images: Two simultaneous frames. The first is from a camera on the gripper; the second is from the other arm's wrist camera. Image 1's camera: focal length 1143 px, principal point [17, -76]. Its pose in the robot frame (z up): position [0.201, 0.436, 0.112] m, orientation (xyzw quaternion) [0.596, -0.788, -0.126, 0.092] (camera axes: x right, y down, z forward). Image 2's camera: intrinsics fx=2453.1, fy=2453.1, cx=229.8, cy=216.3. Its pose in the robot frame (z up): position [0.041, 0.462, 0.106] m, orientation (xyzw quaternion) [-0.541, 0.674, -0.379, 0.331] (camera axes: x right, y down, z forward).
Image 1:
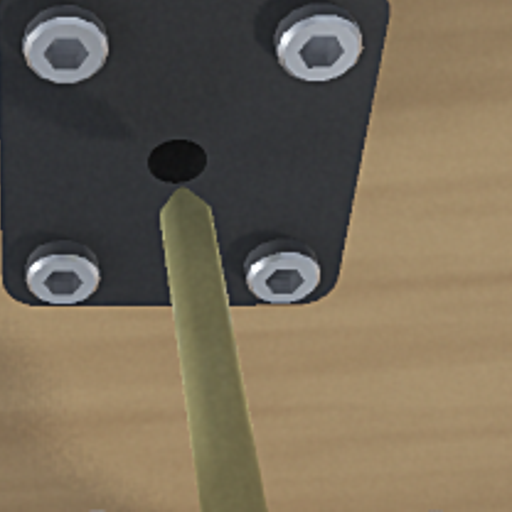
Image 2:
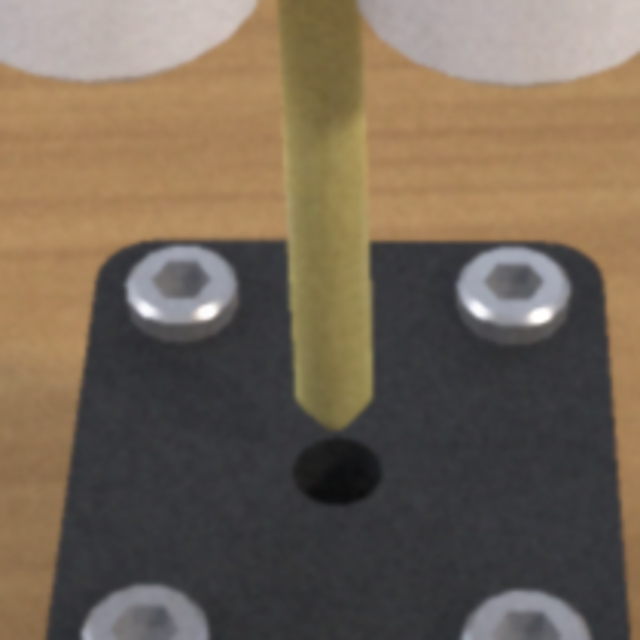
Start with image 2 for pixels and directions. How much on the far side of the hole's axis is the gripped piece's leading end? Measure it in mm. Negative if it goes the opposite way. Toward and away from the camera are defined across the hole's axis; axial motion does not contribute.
0.2

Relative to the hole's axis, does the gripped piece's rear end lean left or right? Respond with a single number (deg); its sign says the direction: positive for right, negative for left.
-0.2

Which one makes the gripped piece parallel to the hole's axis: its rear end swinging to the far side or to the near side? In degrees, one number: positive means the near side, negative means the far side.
0.4

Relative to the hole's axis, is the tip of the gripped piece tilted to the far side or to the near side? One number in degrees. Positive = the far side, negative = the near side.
-0.4
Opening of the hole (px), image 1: [177, 161]
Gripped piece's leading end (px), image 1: [182, 193]
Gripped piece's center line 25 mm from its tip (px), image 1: [228, 478]
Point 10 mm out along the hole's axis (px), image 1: [192, 251]
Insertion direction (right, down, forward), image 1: [0.00, -0.52, 0.85]
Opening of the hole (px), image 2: [337, 471]
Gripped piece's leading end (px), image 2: [335, 421]
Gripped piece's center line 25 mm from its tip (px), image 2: [321, 67]
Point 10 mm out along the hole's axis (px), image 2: [333, 347]
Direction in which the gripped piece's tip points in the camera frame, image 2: [0.05, 0.73, 0.68]
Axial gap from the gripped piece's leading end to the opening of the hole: 3.9 mm
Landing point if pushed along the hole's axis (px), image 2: [336, 468]
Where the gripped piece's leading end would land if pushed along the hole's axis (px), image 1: [176, 159]

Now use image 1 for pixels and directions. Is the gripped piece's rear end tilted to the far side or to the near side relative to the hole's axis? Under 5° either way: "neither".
neither
